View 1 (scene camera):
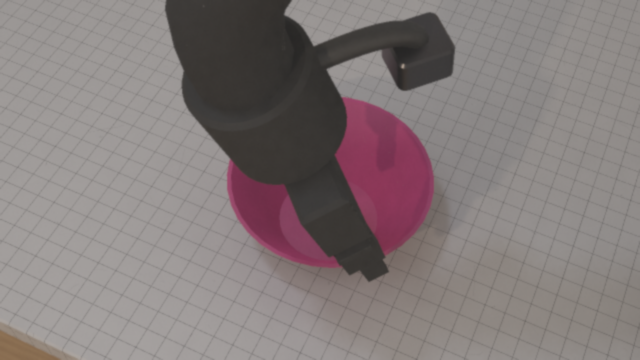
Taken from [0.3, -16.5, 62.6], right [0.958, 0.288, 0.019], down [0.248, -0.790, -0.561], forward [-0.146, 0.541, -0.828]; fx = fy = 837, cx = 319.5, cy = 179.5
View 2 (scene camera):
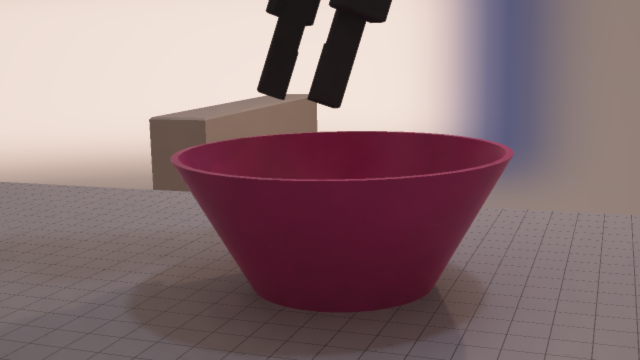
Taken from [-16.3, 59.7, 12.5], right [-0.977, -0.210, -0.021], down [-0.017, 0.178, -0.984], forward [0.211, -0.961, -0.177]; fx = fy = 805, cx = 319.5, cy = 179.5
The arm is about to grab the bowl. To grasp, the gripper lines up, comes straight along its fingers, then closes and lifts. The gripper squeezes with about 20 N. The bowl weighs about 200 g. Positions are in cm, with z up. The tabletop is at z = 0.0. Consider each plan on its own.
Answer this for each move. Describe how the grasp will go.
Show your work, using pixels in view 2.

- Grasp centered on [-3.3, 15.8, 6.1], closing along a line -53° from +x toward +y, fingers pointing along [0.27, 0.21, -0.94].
Open fingertips: [240, 143] and [283, 157]
Their height above the table: 6.1 cm
Way in: clear.
The fingers overlap it by 1.0 cm from their tips.
Width at the pads: 0.9 cm
Once gripped, the pads press on it about 20° from head-on.
Weight: about 200 g
Center of mass: [342, 225]
That's more twist than the pads can resist.
Answer: It swings in the fingers, since they grip too far from its center of mass.

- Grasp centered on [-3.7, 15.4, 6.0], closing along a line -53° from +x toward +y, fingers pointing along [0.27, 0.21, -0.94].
Open fingertips: [248, 143] and [292, 158]
Their height above the table: 6.0 cm
Way in: clear.
The fingers overlap it by 1.1 cm from their tips.
Width at the pads: 0.9 cm
Once gripped, the pads press on it about 15° from head-on.
Weight: about 200 g
Center of mass: [342, 225]
That's more twist than the pads can resist.
Answer: It swings in the fingers, since they grip too far from its center of mass.
